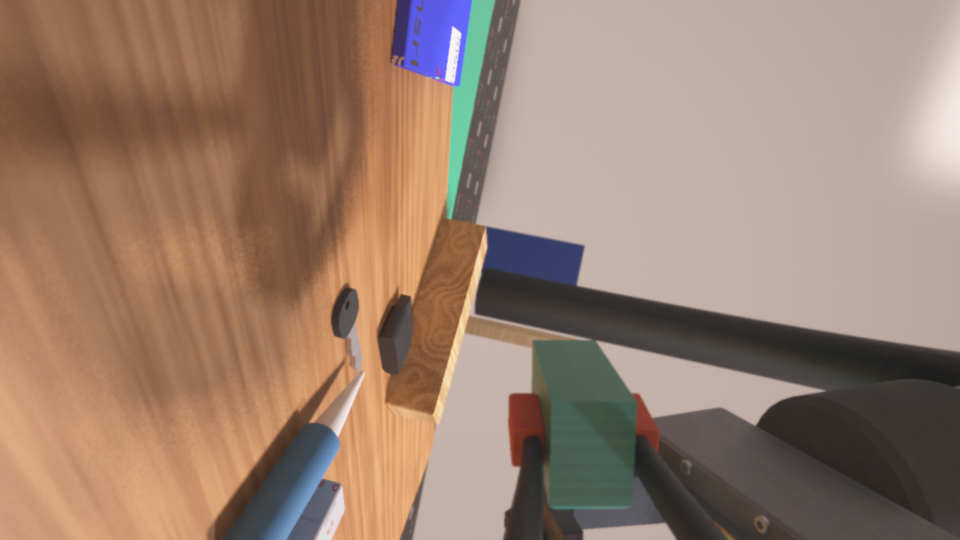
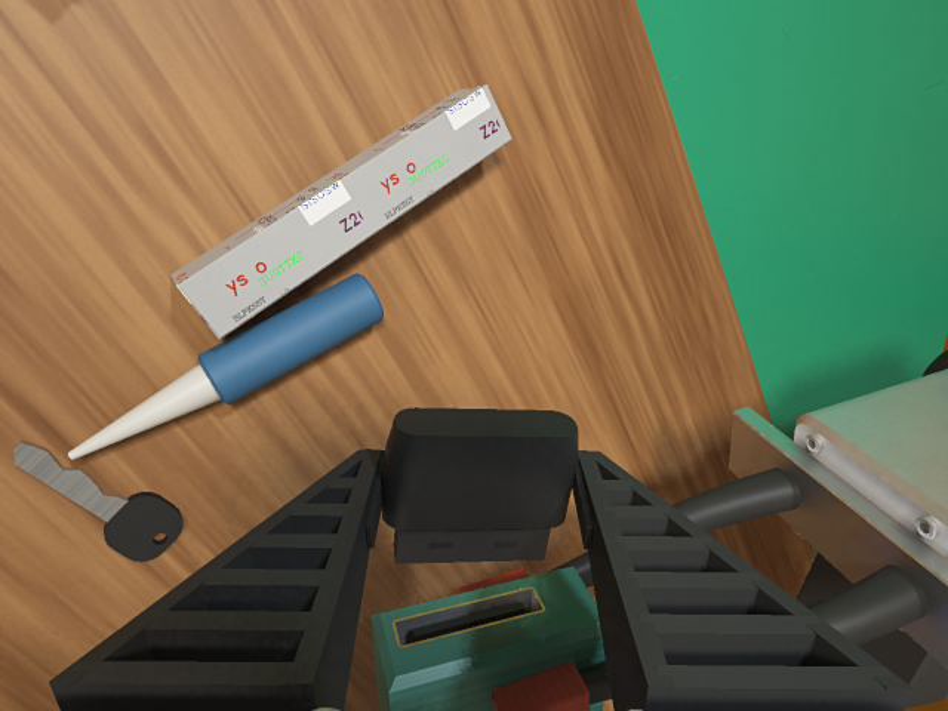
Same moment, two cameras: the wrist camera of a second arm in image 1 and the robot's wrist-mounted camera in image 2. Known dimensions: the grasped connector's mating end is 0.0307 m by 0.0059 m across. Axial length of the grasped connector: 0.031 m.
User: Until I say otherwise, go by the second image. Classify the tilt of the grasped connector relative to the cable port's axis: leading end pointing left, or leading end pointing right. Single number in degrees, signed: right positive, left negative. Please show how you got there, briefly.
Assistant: Leading end at [469, 552]
30 mm back along its center line: [486, 427]
If it were straight, that would be at [469, 429]
The difference has a component of 17.6 px right
At about 5.4 px/mm, that's 17.6 / 5.4 = 3.3 mm
Its rear end leans asin(3.3 / 30) = 6° that way, so its leading end points left
Answer: -6

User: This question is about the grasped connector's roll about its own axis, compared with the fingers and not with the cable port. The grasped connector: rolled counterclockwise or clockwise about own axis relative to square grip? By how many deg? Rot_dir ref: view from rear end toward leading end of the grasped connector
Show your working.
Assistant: Across its leading end, its midline runs from [394, 554] to [541, 551]
Square in the fingers, that would run from [394, 545] to [543, 559]
So it's rolled about 9° counterclockwise
Answer: 9 degrees counterclockwise

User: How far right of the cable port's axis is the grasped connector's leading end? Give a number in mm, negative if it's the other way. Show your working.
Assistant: Leading end at [469, 552], cable port at [469, 616]
Gap along the axis ≈ 15.6 mm
Pushed straight in, it lands at [469, 607]
Its miss has a component of 0.6 px left
Scale that way ≈ 4.68 px/mm
Offset = 0.6 / 4.68 = 0.1 mm
Answer: -0.1

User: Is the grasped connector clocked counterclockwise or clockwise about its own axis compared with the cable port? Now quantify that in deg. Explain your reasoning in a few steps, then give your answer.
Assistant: Across its leading end, its midline runs from [394, 554] to [541, 551]
Matched to the cable port, that would run from [395, 562] to [537, 543]
So it's rolled about 9° clockwise
Answer: 9 degrees clockwise

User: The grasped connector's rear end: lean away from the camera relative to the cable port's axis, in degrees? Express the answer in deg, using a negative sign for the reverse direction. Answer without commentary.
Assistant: 1
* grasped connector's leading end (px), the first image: [557, 505]
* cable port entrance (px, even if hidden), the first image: [565, 454]
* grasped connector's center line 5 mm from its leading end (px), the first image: [557, 522]
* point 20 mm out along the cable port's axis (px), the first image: [563, 518]
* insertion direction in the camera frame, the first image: [0.00, -0.98, -0.17]
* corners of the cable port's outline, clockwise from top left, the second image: [394, 622], [531, 588], [543, 609], [401, 646]
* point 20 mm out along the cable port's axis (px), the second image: [469, 543]
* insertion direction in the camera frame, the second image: [0.00, 0.89, 0.45]
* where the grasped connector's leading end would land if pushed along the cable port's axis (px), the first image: [558, 455]

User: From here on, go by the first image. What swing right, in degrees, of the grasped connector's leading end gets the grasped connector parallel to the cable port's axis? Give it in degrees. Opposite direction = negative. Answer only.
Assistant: 2

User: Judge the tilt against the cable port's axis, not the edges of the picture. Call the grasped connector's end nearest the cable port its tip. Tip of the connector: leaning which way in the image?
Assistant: Left

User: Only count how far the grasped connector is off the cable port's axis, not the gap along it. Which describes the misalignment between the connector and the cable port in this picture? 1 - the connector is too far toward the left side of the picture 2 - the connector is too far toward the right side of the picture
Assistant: 1

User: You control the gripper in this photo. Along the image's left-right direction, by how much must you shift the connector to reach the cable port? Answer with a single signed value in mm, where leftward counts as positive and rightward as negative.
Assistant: -2.1 mm
